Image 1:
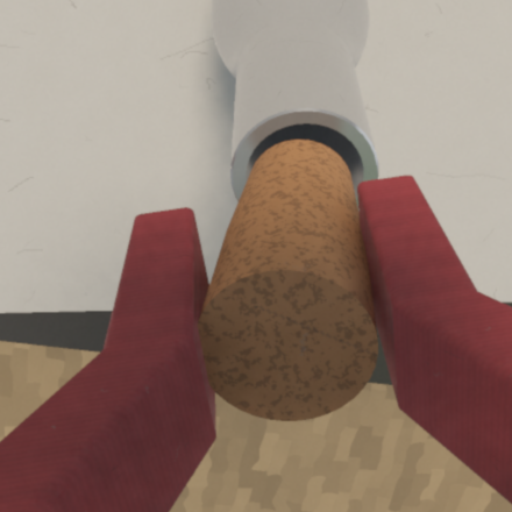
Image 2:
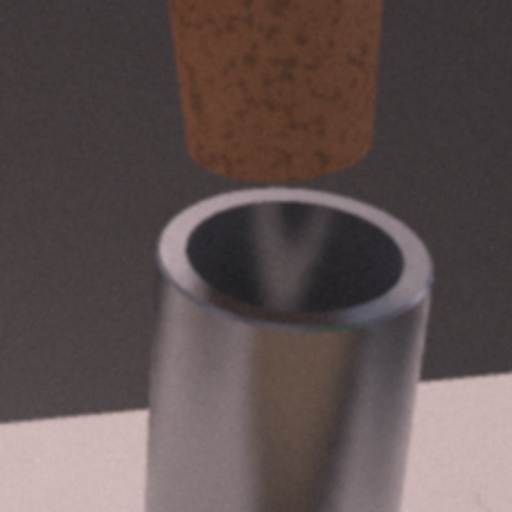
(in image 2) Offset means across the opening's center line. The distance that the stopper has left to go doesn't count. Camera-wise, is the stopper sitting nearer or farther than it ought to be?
farther

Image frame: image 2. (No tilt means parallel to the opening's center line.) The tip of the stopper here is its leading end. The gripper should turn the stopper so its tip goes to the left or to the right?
So the tip goes to the left.

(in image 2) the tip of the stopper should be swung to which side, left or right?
left

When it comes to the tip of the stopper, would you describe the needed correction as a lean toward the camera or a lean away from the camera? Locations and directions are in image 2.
Away

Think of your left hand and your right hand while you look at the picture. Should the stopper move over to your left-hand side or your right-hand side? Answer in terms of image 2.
It should move over to the right-hand side.

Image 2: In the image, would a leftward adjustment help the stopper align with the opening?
No
